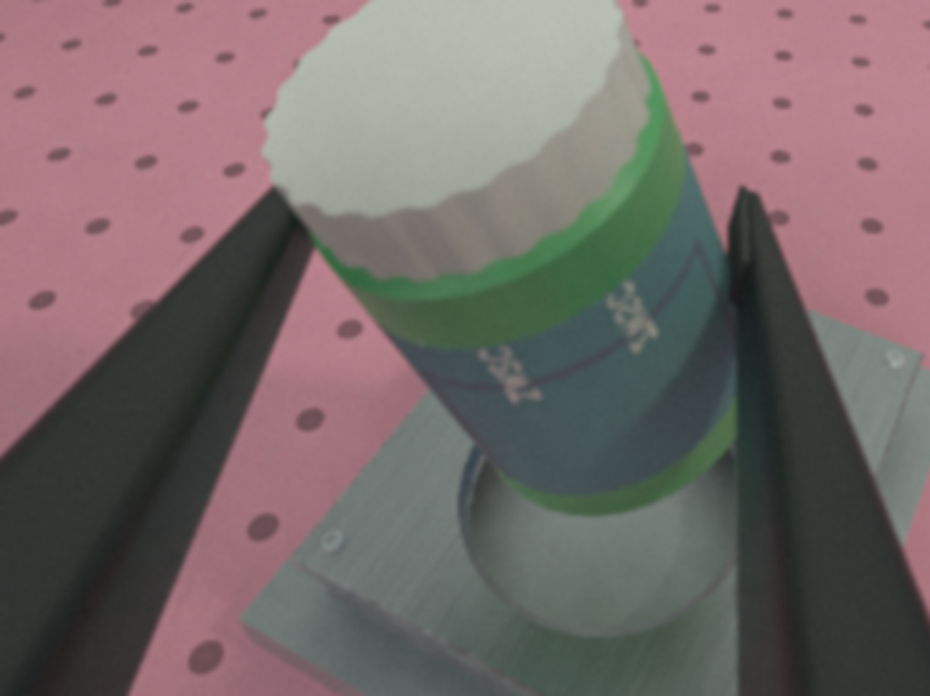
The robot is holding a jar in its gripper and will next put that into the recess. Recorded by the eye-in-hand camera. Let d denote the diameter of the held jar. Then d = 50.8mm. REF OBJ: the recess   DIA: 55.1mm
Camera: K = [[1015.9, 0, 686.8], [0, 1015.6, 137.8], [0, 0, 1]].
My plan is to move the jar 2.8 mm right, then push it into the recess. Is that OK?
Not yet. That move goes the wrong way. Tilt the jar's top 17 degrees right and 3 degrees away from the camera, pivoting on its lower end. Move the jar 2.8 mm left. Then push it straight in.
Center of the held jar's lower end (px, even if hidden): (621, 381)
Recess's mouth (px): (608, 485)
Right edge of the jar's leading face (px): (749, 354)
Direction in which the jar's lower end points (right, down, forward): [0.26, 0.69, 0.68]
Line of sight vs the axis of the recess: 31 degrees

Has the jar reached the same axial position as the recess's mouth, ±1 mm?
No
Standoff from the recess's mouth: 35.3 mm
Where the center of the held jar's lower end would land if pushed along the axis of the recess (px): (622, 489)
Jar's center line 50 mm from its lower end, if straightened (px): (618, 172)
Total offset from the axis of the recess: 3.0 mm
